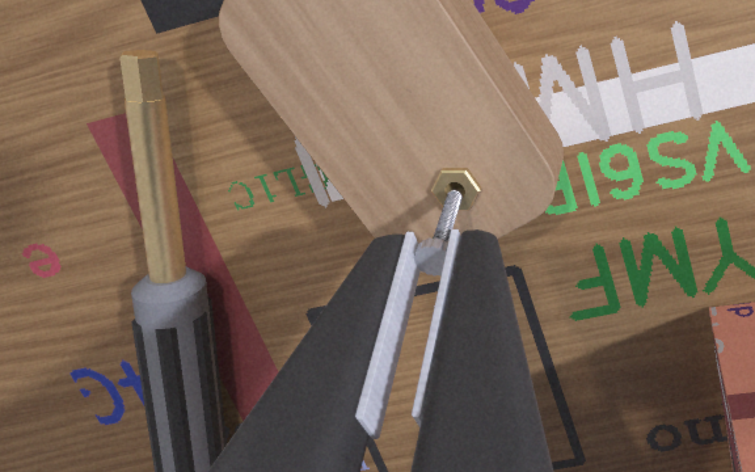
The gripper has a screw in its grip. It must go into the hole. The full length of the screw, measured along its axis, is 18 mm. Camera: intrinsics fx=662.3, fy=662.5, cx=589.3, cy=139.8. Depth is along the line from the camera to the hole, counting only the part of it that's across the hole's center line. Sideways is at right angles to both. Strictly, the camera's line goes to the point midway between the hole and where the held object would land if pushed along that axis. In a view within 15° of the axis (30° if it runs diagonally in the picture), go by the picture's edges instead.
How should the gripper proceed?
Swing the screw's tail end 9° to the left and 12° toward the viewer, pivoting on its tip. Then slide it straight in.
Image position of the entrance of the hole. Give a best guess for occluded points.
[455, 191]
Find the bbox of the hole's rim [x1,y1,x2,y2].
[444, 182, 465, 200]
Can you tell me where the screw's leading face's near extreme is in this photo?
[458, 191]
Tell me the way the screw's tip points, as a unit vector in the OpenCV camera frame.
[0.04, -0.56, 0.83]
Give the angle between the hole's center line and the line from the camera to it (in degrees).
27°
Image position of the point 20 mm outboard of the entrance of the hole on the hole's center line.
[427, 237]
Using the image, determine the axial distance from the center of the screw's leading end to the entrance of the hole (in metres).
0.0023 m
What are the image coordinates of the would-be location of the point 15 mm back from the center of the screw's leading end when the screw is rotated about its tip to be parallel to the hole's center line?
[434, 230]
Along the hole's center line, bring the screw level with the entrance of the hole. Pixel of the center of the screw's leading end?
[457, 191]
